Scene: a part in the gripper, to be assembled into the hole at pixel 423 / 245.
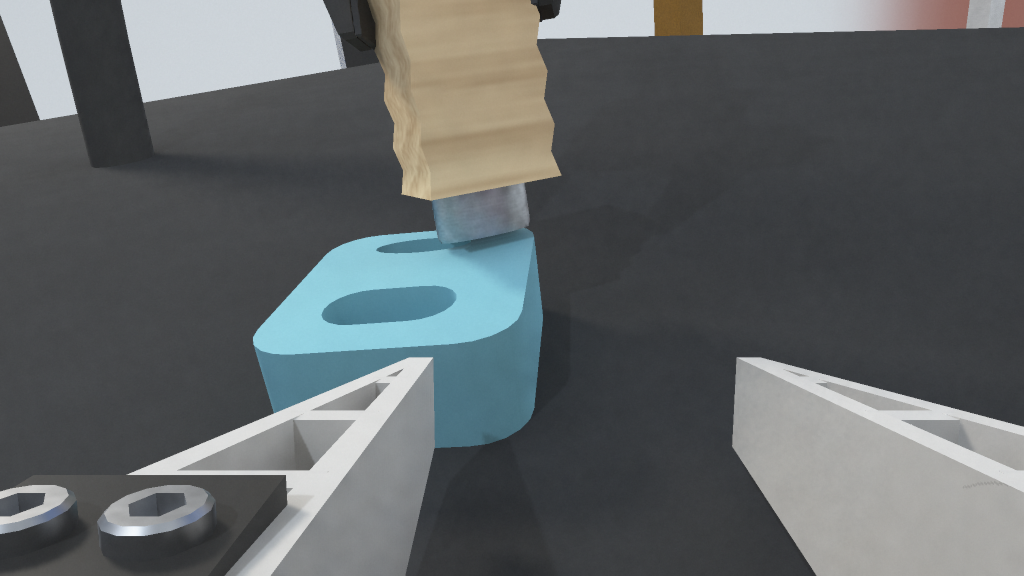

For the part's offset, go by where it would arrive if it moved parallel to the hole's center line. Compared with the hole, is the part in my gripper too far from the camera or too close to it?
It's too close to the camera.
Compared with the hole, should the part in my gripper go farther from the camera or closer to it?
It should go farther from the camera.
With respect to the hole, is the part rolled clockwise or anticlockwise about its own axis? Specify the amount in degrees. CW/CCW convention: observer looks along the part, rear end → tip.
28 degrees anticlockwise
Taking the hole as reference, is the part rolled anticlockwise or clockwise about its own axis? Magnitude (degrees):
28 degrees anticlockwise
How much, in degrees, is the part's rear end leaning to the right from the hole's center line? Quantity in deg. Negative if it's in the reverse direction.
-1
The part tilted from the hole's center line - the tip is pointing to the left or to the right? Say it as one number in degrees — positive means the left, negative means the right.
-1
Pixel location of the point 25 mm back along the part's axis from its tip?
[469, 133]
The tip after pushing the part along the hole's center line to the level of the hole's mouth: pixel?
[486, 240]
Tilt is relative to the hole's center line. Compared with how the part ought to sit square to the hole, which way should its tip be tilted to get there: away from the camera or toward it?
Away from the camera
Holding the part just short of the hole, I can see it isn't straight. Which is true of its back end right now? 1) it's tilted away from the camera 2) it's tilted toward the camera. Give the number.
1
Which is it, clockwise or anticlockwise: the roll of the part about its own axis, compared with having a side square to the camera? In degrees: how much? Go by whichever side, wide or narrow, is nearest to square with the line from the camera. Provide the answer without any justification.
18 degrees anticlockwise
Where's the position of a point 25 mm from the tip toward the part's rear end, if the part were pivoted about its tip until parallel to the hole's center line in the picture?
[471, 135]
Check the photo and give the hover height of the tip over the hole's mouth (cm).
0.2
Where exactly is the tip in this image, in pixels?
[485, 234]
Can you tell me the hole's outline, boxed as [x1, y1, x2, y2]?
[376, 237, 470, 253]
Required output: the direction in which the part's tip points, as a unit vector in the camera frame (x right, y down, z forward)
[0.15, 0.96, 0.24]
